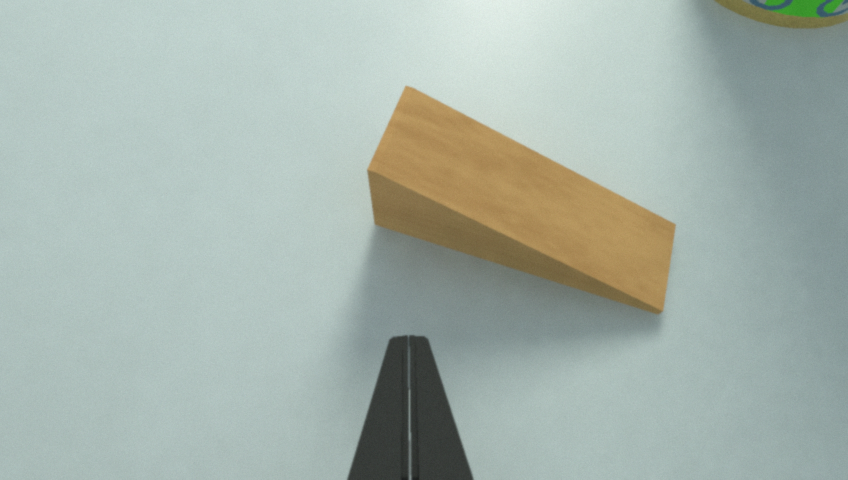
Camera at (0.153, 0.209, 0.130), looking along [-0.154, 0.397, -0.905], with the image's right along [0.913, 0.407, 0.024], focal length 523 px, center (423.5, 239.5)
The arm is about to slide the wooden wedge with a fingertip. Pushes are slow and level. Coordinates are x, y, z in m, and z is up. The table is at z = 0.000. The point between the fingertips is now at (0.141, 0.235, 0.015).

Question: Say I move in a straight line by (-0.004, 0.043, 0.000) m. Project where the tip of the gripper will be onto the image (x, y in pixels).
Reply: (463, 184)

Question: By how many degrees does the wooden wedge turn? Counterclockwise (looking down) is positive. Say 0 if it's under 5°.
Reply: -14

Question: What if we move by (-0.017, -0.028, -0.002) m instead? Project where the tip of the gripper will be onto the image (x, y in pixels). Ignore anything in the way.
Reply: (279, 429)

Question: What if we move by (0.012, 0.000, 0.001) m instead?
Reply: (456, 362)
